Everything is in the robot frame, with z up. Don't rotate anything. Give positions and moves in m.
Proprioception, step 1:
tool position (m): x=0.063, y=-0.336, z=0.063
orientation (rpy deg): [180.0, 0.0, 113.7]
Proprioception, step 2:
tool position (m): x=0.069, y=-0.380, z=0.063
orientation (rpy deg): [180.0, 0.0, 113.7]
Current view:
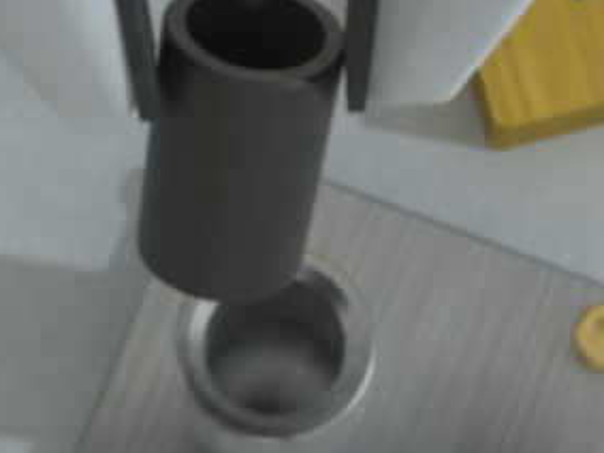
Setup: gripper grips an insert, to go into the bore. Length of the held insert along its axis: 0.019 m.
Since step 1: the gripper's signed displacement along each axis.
x=0.006, y=-0.044, z=0.000

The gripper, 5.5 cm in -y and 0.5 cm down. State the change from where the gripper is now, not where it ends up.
x=0.000, y=-0.055, z=-0.005
